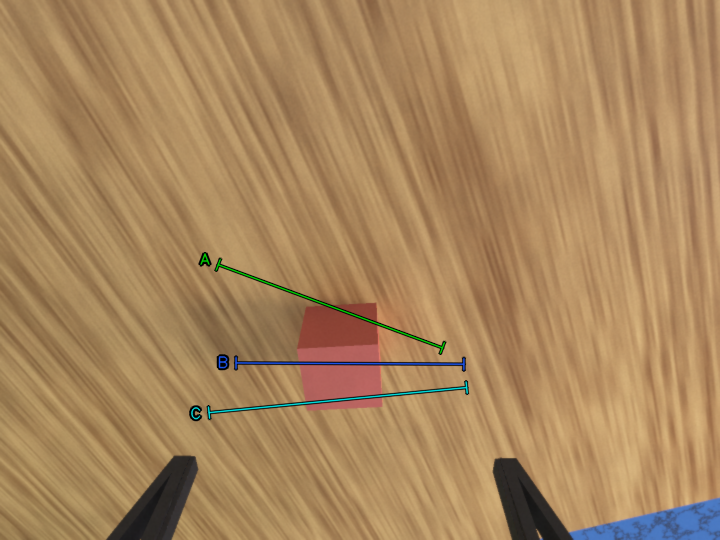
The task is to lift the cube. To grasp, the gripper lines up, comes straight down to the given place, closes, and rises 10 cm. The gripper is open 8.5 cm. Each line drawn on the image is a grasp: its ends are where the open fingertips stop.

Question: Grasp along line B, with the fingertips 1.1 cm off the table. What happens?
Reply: It's held firmly, and lifts cleanly.
